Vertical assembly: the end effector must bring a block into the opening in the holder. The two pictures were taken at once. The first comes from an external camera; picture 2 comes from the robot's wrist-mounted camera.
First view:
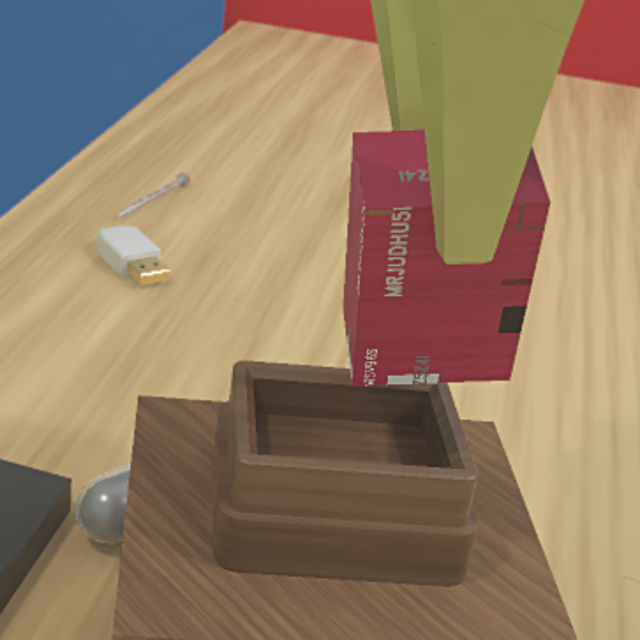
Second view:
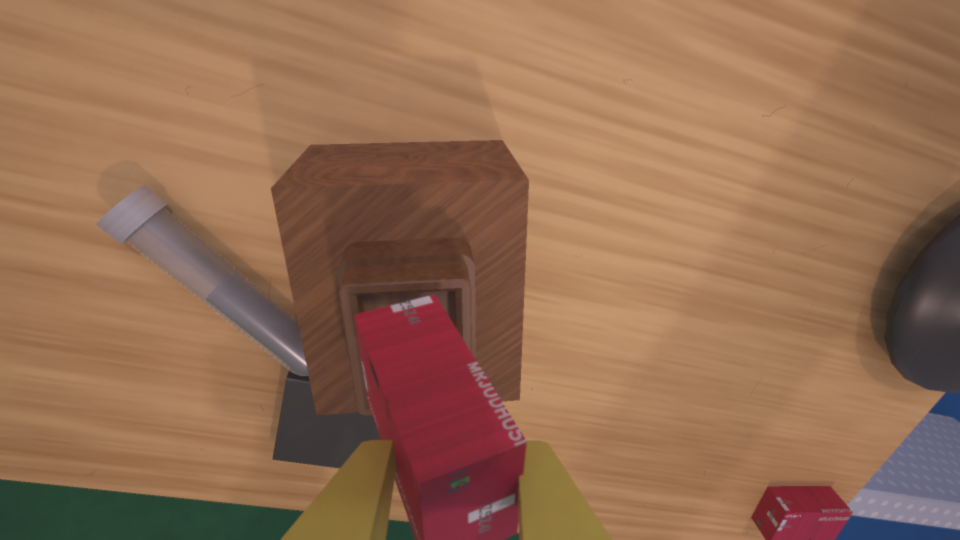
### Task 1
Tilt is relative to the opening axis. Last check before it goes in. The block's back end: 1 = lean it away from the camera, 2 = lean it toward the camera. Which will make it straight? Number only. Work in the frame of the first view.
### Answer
1
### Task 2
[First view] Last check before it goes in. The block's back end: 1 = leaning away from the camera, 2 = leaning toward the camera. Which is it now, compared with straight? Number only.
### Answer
2
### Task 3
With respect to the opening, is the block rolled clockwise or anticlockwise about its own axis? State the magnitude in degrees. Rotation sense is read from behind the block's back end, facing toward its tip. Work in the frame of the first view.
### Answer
1° anticlockwise
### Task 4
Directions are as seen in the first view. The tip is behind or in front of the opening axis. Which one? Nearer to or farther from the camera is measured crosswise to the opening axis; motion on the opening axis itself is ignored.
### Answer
behind
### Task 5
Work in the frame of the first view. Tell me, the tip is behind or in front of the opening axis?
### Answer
behind
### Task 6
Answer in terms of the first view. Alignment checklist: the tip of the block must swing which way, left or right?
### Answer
left
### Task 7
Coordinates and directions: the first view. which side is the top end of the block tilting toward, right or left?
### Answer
left
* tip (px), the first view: (423, 344)
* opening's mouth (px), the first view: (349, 414)
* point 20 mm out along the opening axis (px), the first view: (364, 323)
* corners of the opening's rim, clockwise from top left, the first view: (253, 370), (429, 384), (454, 463), (258, 448)
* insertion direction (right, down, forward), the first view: [-0.09, 0.90, 0.43]
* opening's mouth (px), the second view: (410, 352)
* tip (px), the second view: (400, 351)
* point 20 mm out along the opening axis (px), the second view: (409, 401)
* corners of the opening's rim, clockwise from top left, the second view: (356, 298), (455, 293), (458, 398), (370, 405)
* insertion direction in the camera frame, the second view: [-0.10, -0.45, 0.88]
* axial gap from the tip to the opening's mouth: 15.8 mm
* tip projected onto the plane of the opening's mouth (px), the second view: (402, 315)
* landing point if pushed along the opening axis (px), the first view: (409, 415)
